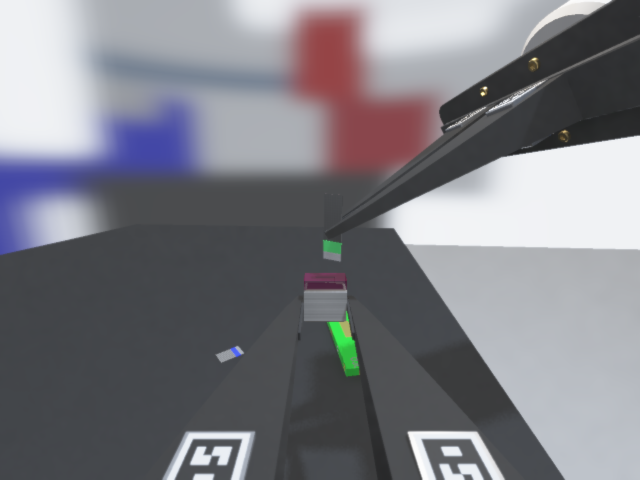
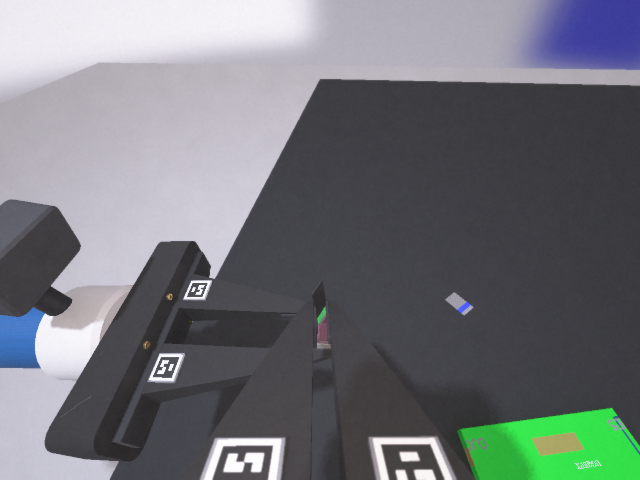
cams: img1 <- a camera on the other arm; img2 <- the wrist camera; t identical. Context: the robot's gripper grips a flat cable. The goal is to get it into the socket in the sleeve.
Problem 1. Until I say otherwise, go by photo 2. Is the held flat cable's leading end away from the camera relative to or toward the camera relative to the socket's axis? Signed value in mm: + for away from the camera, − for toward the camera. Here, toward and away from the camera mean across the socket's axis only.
-3
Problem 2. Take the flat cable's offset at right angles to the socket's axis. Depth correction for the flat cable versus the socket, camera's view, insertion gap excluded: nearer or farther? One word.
farther
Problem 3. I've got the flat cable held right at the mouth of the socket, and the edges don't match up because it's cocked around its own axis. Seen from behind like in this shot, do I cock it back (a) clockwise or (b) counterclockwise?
b
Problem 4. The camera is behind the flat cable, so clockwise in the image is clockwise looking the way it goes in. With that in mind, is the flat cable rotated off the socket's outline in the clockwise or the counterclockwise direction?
It's rotated off in the clockwise direction.
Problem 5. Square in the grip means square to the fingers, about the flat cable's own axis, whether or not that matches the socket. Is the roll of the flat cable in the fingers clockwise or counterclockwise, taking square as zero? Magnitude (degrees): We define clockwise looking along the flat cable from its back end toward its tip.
Clockwise, 32 degrees
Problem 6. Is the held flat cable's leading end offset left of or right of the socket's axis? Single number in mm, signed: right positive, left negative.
-3
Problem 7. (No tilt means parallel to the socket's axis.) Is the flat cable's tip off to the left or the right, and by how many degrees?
The right, 6°
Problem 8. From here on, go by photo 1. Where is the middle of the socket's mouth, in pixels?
(325, 276)
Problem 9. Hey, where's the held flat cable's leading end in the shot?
(331, 259)
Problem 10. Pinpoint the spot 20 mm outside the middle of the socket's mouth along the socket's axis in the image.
(325, 240)
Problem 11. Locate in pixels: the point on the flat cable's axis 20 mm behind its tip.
(332, 222)
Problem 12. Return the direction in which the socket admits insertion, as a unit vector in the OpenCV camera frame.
[0.00, 0.98, 0.19]
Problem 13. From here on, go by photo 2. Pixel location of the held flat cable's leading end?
(323, 319)
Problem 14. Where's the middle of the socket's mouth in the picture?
(328, 322)
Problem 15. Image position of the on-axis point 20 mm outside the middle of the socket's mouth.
(329, 306)
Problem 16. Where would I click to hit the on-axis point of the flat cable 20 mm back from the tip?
(320, 301)
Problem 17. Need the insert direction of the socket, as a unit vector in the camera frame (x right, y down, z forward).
[0.00, 0.69, 0.73]
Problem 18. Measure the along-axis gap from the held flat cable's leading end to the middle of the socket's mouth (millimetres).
10 mm
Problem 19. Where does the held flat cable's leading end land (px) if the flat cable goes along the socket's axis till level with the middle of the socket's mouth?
(323, 327)
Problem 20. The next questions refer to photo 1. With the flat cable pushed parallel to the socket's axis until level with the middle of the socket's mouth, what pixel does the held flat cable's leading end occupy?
(331, 278)
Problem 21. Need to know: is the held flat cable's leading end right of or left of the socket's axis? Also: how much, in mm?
Right, 4 mm
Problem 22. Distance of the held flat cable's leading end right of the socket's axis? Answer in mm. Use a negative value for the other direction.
4
